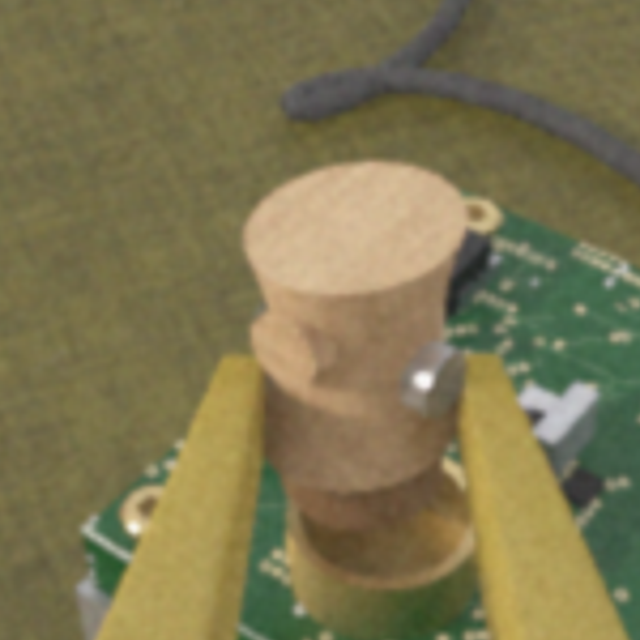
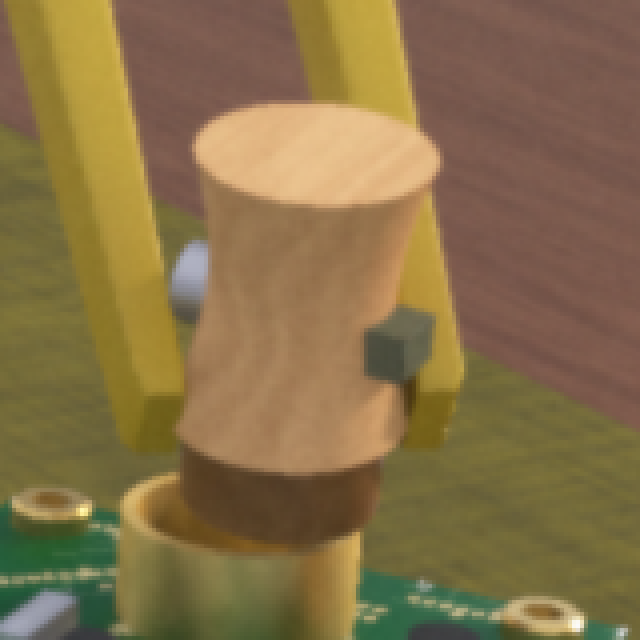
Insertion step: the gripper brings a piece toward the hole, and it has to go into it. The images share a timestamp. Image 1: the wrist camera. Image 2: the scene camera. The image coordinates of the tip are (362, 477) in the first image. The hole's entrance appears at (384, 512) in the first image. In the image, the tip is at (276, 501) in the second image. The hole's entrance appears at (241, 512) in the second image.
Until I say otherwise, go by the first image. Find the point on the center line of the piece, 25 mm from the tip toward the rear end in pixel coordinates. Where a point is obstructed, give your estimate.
(357, 269)
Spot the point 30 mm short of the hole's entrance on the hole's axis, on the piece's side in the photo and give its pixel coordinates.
(387, 283)
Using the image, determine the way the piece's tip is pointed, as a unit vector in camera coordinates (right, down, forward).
[0.02, 0.83, 0.56]
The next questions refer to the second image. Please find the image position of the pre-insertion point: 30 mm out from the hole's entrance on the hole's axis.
(266, 152)
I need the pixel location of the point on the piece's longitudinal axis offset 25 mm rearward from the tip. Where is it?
(310, 210)
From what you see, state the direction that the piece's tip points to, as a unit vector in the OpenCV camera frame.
[-0.10, 0.93, 0.35]
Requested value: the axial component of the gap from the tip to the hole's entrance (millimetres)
2.1 mm
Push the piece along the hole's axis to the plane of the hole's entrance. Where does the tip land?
(275, 525)
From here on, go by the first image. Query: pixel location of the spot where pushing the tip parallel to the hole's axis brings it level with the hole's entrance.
(363, 490)
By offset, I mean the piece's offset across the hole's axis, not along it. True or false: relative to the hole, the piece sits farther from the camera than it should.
True
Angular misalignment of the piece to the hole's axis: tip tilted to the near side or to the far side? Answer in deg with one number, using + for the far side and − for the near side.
-6
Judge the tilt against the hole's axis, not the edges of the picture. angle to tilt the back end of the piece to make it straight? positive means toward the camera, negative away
+6°
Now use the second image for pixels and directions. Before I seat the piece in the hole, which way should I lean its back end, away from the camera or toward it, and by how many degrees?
Away from the camera, by 5 degrees.
